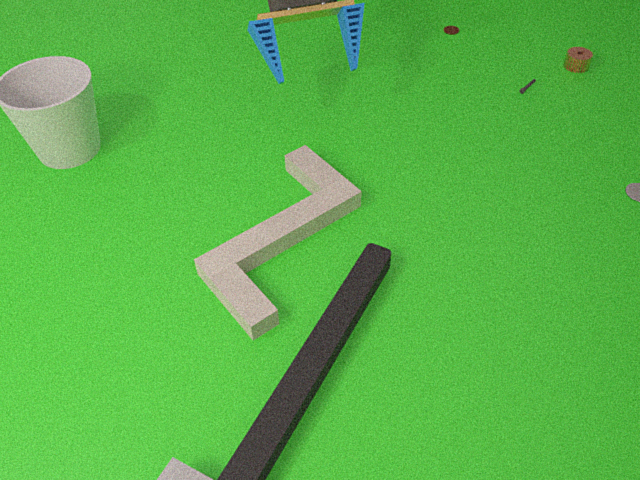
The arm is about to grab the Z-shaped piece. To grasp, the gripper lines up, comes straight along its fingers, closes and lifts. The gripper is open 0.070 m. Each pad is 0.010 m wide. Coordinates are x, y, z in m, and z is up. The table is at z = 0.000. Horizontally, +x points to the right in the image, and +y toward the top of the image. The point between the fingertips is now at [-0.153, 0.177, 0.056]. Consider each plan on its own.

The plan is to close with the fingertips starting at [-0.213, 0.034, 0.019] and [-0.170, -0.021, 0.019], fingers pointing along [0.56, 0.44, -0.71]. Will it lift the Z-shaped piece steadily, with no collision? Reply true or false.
true

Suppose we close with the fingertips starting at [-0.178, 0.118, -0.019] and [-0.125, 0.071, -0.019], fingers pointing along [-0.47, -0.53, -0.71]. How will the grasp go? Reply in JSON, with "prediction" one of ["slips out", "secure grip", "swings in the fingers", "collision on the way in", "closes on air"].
{"prediction": "collision on the way in"}

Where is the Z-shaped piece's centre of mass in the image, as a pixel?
[282, 231]
